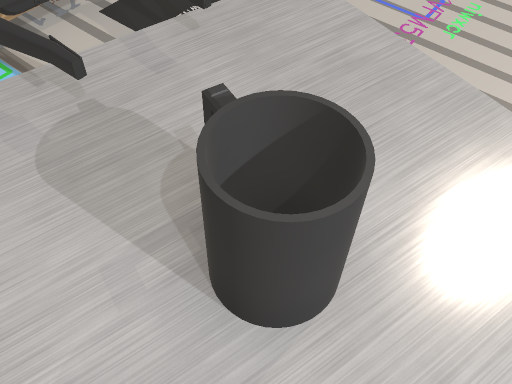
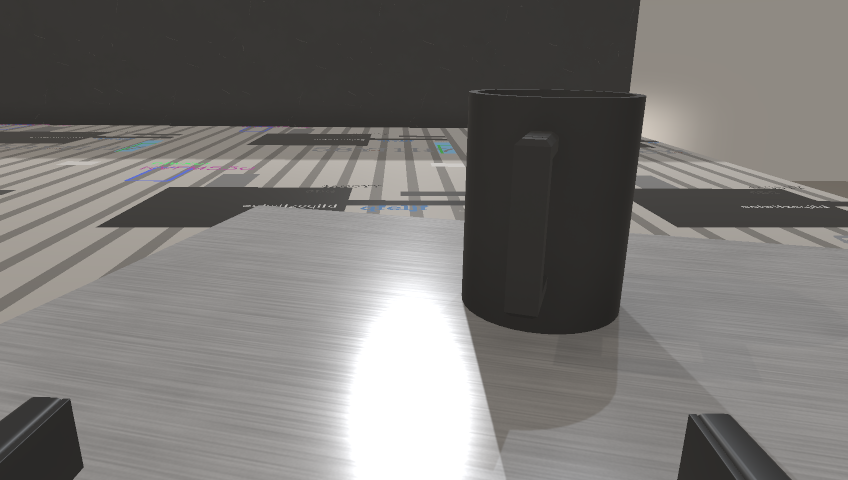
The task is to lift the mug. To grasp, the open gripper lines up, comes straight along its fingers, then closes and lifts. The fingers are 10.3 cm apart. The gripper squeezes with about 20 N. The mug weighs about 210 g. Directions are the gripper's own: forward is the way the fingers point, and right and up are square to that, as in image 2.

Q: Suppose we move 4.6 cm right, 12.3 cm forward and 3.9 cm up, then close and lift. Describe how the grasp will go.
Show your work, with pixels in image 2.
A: Open fingertips: (396, 128) and (687, 132)
Their height above the table: 8.3 cm
Way in: clear.
The fingers overlap it by 2.1 cm from their tips.
Width at the pads: 1.6 cm
Once gripped, the pads press on it head-on.
Weight: about 210 g
Center of mass: (543, 218)
The pads can hold that.
Answer: It's held firmly, and lifts cleanly.

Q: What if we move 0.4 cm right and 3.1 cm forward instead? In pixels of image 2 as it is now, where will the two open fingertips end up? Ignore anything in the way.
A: (182, 347) and (644, 357)

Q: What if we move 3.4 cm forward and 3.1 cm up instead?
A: (149, 209) and (637, 218)

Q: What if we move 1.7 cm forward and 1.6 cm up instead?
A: (117, 309) and (657, 321)
